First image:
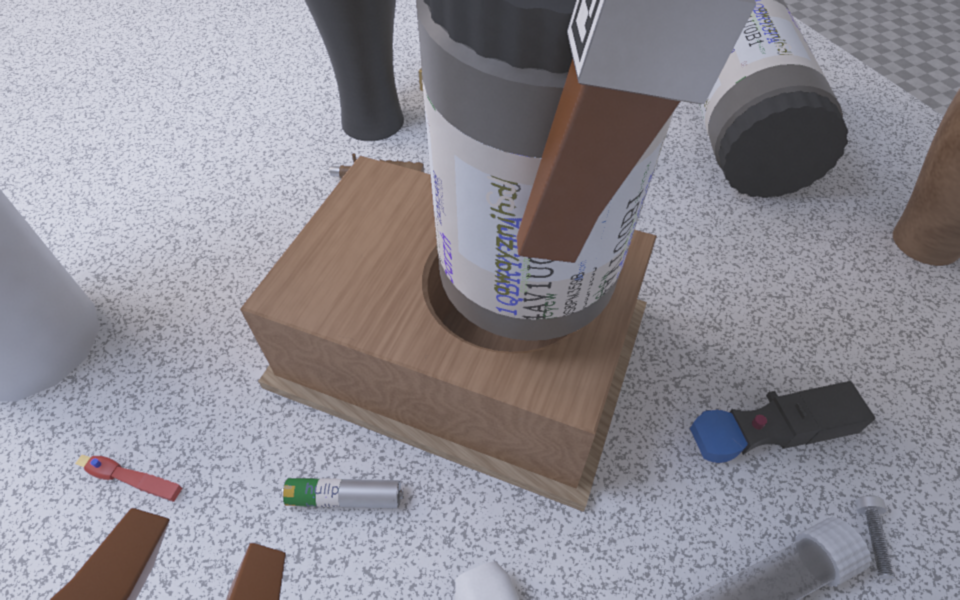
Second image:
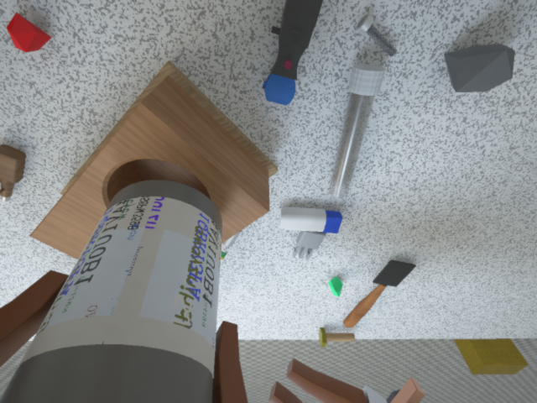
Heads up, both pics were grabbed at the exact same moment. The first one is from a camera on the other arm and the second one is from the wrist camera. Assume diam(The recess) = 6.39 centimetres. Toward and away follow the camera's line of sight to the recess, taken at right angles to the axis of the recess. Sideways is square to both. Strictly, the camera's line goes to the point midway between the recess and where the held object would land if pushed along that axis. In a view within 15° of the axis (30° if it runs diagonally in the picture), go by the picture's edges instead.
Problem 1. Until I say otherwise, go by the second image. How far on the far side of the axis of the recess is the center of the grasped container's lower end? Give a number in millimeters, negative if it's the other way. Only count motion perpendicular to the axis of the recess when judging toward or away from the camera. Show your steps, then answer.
The second image: leading end at [168, 221], recess at [160, 205]
The first image: leading end at [527, 266], recess at [510, 278]
Let g be the gap along the axis, d the offset away from the second image's camera, and s the offset to the right in the second image
s ≈ 8.1 mm
In the second image it looks 7.0 mm out along the axis: 0.68 g + 0.73 d - 0.02 s = 7.0
In the first image it looks 5.9 mm across the axis (right is positive): -1.0 d + 0.03 s = 5.9
Solving: g = 16.6 mm, d = -5.7 mm
Final answer: -5.7
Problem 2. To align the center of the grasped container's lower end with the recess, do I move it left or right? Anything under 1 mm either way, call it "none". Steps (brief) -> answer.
Leading end at [168, 221], recess at [160, 205]
Gap along the axis ≈ 16.6 mm
Pushed straight in, it lands at [175, 203]
Its miss has a component of 13.6 px right
Scale that way ≈ 1.69 px/mm
Offset = 13.6 / 1.69 = 8.0 mm
Final answer: left
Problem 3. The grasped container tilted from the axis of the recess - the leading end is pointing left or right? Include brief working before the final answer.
Leading end at [168, 221]
50 mm back along its center line: [145, 301]
If it were straight, that would be at [136, 300]
The difference has a component of 8.8 px right
At about 2.42 px/mm, that's 8.8 / 2.42 = 3.6 mm
Its rear end leans asin(3.6 / 50) = 4° that way, so its leading end points left
Final answer: left
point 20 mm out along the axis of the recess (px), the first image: [512, 242]
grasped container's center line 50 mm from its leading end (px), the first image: [539, 162]
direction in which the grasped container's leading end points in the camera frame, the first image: [0.00, 0.53, 0.85]
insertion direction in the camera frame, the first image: [0.01, 0.59, 0.80]
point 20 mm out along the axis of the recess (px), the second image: [149, 227]
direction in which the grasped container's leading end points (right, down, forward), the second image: [-0.08, -0.64, 0.77]
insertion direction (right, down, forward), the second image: [-0.02, -0.62, 0.79]
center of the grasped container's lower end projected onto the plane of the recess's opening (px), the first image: [525, 295]
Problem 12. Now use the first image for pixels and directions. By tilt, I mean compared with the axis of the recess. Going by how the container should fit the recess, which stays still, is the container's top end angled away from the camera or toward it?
The top end is angled 4 degrees toward the camera.
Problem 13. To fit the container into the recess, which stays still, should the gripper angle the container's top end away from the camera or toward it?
Angle the top end 4 degrees away from the camera.
